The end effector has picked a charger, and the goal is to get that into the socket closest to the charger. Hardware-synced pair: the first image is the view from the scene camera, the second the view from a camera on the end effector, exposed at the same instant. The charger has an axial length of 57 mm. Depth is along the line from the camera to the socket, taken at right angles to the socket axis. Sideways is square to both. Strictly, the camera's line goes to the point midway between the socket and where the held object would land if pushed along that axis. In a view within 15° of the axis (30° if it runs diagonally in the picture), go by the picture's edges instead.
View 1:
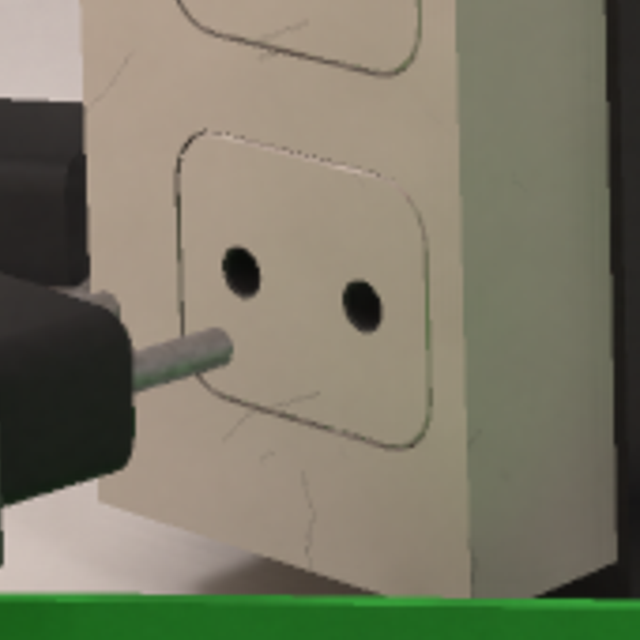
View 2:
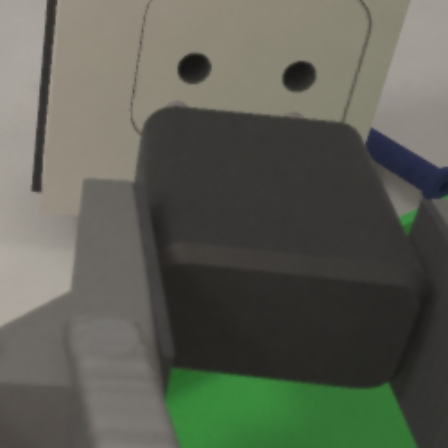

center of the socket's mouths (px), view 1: (301, 289)
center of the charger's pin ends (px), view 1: (166, 327)
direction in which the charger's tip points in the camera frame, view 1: [0.72, -0.12, 0.68]
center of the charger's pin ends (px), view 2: (233, 117)
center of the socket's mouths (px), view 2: (246, 72)
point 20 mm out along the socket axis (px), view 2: (266, 123)
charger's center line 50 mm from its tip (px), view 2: (271, 293)
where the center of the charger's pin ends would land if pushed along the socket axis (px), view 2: (220, 75)
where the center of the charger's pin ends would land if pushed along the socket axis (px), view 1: (272, 289)

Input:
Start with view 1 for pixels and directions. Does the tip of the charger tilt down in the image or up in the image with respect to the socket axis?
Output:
down

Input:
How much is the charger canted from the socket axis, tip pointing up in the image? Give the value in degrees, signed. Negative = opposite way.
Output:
-2.5

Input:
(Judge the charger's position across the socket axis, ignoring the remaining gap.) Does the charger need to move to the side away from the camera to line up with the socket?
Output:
No

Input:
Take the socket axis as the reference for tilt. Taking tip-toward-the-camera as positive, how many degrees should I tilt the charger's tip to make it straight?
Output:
-2.7 degrees

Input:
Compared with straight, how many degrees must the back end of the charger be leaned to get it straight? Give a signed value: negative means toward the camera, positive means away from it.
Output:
-2.7°

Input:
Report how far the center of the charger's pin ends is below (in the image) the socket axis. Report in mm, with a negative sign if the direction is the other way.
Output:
-1

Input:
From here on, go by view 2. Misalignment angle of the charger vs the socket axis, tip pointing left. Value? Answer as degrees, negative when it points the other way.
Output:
-2.5
